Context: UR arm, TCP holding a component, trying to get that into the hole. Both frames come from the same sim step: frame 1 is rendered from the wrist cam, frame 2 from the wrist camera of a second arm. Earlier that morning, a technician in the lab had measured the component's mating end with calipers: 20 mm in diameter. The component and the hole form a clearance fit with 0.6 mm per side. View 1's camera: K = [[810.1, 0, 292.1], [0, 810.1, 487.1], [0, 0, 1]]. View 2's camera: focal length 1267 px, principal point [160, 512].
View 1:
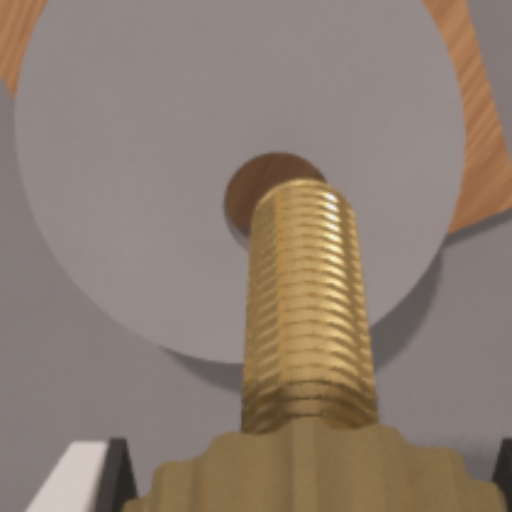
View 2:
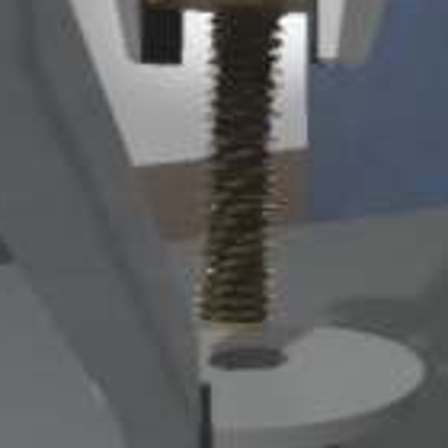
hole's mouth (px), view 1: [278, 208]
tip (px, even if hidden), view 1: [303, 227]
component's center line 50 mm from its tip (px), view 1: [309, 413]
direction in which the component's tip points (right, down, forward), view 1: [-0.01, -0.75, 0.67]
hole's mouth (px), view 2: [248, 359]
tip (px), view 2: [232, 324]
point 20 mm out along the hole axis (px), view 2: [246, 282]
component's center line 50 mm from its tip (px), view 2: [242, 121]
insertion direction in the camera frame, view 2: [0.06, 0.91, 0.41]
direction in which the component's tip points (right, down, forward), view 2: [-0.03, 0.96, 0.29]
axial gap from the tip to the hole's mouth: 8.6 mm
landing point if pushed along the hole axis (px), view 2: [234, 356]
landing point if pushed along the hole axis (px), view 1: [303, 209]
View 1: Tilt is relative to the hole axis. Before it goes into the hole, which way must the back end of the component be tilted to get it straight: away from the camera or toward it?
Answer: The back end must be tilted 9° toward the camera.
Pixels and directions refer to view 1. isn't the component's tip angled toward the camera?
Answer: yes
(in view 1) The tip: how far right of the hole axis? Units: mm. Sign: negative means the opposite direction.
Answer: +4.7
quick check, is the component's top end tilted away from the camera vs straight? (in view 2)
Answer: yes
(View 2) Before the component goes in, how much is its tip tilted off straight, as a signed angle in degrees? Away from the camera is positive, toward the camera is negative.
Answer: -8°
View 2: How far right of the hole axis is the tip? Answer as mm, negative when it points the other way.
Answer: -3.8
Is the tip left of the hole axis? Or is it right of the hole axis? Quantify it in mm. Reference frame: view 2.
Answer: left, 3.8 mm
